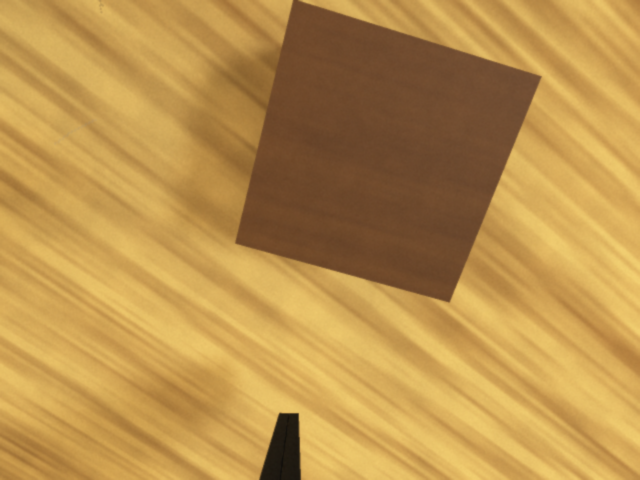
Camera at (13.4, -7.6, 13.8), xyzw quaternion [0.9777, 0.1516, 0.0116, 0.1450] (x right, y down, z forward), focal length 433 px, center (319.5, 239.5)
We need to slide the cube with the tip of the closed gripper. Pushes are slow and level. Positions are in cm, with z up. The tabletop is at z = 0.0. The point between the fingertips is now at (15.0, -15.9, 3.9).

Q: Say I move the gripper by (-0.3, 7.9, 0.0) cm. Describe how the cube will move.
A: It slides along with almost no turn.
